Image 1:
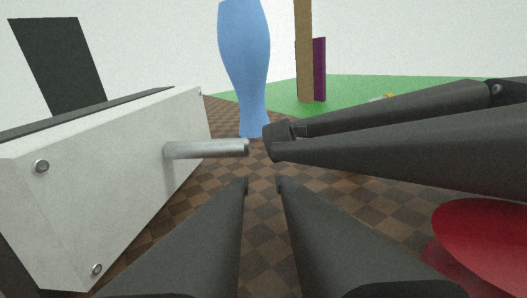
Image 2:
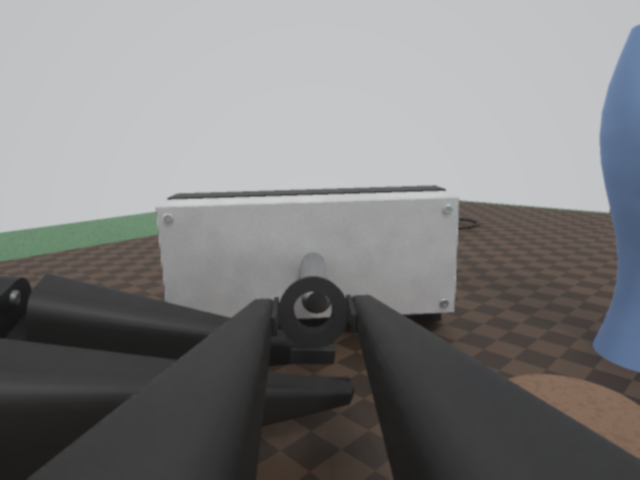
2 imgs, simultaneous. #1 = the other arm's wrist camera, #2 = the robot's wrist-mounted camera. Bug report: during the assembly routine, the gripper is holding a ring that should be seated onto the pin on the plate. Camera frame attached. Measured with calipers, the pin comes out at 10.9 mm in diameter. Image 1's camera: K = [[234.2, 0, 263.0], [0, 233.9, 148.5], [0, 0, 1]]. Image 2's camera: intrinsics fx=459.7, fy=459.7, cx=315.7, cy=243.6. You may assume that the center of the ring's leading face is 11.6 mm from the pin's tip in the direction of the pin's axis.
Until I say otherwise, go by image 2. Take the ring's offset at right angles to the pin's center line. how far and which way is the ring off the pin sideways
1.6 mm left
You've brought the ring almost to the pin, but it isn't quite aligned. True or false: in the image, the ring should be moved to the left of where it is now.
False
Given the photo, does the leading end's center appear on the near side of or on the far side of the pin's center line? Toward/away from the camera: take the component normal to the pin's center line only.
Near side
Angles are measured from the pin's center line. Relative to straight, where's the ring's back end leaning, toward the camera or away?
It's leaning toward the camera.
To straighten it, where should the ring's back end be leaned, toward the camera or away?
It should be leaned away from the camera.
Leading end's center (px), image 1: (269, 144)
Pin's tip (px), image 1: (249, 147)
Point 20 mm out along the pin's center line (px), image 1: (285, 145)
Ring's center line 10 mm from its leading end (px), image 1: (287, 138)
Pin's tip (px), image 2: (316, 301)
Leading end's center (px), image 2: (312, 308)
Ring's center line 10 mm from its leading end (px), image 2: (313, 311)
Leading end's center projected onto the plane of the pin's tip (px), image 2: (311, 296)
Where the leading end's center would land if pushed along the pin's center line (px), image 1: (248, 145)
